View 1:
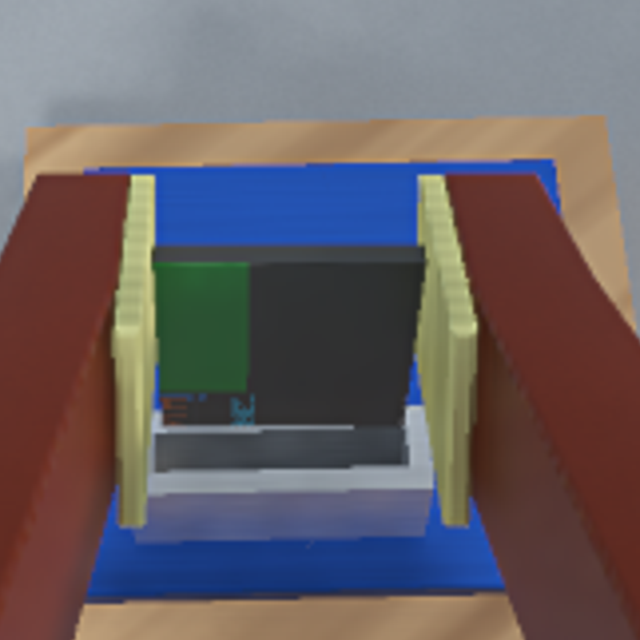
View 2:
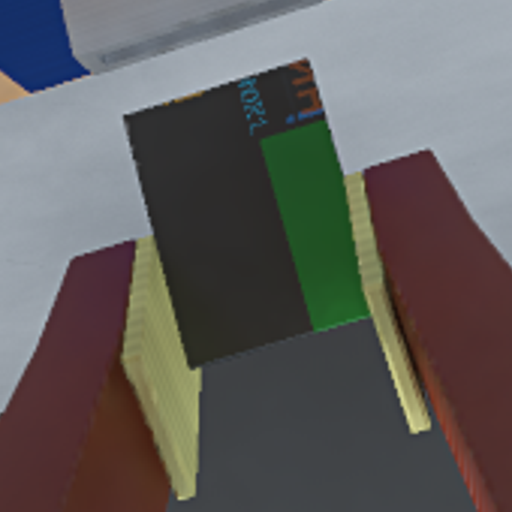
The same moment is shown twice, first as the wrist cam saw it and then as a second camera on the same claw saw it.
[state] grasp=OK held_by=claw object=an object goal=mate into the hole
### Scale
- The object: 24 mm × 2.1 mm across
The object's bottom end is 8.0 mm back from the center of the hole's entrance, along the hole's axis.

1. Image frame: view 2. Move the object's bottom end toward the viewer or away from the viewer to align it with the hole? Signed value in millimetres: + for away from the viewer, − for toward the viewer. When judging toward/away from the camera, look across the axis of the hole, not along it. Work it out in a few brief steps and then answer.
View 2: leading end at (215, 88), hole at (200, 29)
View 1: leading end at (282, 418), hole at (280, 449)
Let g be the gap along the axis, d the offset away from view 2's camera, and s the offset to the right in view 2
s ≈ 0.0 mm
In view 2 it looks 7.5 mm out along the axis: 0.94 g + 0.34 d = 7.5
In view 1 it looks 3.0 mm out along the axis: 0.38 g + 0.92 d + 0.05 s = 3.0
Solving: g = 8.0 mm, d = 0.0 mm
=> 0.0

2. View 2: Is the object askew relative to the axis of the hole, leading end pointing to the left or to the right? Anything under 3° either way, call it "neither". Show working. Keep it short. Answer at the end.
Leading end at (215, 88)
30 mm back along its center line: (282, 325)
If it were straight, that would be at (279, 324)
The difference has a component of 2.7 px to the right
At about 8.52 px/mm, that's 2.7 / 8.52 = 0.3 mm
Its back end leans asin(0.3 / 30) = 1° that way, so its leading end points to the left
=> neither

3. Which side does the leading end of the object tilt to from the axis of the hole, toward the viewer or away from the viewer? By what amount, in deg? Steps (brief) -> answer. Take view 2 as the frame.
If it were straight, the object would be seen about 72° from end-on
It's seen about 75° from end-on
Its back end leans 75 - 72 = 3° away from the viewer, so its leading end points toward the viewer
=> 3° toward
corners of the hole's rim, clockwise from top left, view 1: (152, 432), (407, 427), (410, 466), (153, 472)
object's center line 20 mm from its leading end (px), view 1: (286, 320)
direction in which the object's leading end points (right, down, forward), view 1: [0.00, 0.62, 0.79]
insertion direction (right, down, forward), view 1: [0.00, 0.57, 0.82]
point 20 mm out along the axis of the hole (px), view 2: (240, 179)
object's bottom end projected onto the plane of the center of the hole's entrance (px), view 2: (200, 29)
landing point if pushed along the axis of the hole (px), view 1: (280, 449)
